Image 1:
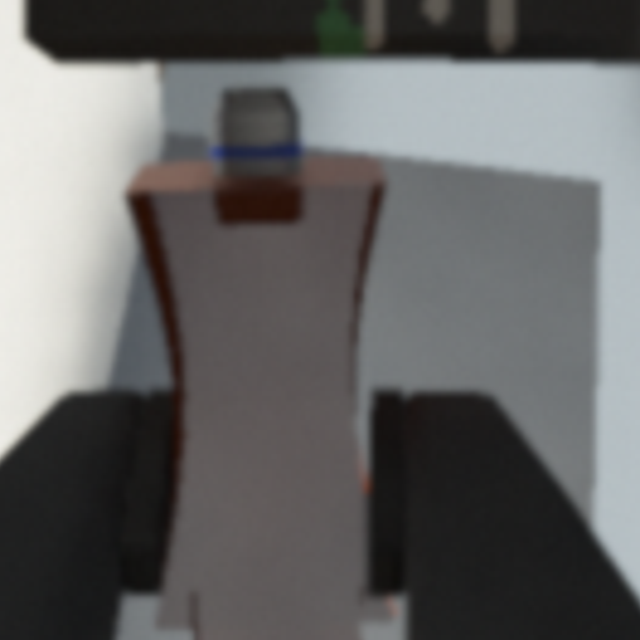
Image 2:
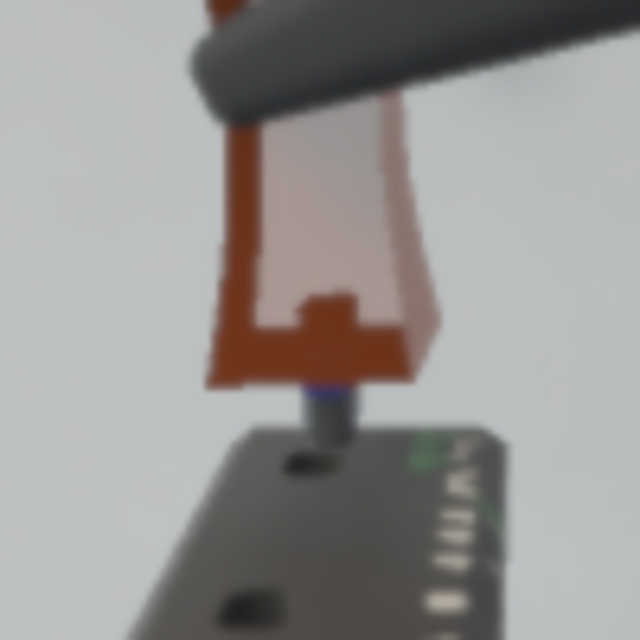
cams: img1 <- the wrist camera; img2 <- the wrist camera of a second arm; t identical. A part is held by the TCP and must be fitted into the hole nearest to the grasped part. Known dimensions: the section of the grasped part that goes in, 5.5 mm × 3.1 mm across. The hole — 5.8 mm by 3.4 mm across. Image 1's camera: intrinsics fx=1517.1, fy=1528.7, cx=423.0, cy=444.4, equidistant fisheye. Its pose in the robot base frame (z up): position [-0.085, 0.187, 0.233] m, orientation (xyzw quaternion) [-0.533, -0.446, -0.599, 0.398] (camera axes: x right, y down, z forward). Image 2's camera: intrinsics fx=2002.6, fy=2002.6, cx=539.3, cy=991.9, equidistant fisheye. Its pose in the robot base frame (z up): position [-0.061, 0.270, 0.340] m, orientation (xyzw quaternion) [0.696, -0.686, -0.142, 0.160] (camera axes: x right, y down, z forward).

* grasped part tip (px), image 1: [255, 87]
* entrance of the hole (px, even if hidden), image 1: [235, 56]
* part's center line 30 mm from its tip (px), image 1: [274, 550]
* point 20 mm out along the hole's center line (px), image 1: [240, 374]
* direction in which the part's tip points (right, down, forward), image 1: [-0.01, -0.95, -0.32]
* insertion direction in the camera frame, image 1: [0.01, -0.96, -0.28]
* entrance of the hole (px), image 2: [313, 463]
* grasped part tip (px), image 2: [334, 439]
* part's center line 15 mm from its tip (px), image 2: [321, 186]
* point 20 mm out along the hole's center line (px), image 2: [308, 128]
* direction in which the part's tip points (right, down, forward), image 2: [0.02, 0.85, 0.53]
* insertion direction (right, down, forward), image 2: [-0.02, 0.86, 0.51]
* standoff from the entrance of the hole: 1.8 mm
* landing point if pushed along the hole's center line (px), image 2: [335, 469]
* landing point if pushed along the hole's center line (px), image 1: [254, 57]

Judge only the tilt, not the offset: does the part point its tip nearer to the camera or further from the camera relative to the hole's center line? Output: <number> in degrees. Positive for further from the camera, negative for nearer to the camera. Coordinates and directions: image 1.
-2

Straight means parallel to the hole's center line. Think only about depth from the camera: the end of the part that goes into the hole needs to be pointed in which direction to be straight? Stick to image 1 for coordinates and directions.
Away from the camera

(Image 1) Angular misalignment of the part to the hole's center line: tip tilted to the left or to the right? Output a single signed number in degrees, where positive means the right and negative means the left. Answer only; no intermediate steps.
-1

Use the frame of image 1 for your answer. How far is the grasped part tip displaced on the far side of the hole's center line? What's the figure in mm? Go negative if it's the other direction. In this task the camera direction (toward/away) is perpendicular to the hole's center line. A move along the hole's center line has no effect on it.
-1.5

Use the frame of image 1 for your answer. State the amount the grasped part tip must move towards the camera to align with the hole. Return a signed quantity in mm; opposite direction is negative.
-1.5

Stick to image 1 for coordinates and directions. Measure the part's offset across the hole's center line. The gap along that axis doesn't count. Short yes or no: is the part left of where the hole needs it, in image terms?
No

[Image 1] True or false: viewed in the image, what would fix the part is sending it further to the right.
False

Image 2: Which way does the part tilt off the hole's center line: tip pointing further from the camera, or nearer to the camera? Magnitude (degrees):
further, 1 deg
